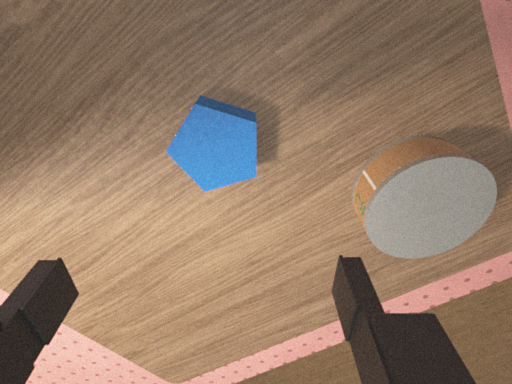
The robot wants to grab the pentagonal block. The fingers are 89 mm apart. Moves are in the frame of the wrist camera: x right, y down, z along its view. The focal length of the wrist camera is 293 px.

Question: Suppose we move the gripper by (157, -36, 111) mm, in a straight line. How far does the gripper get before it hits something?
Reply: About 159 mm

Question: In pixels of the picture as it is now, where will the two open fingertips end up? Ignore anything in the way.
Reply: (388, 180) and (510, 179)

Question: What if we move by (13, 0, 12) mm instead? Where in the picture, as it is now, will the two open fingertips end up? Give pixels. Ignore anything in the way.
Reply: (124, 267) and (359, 264)
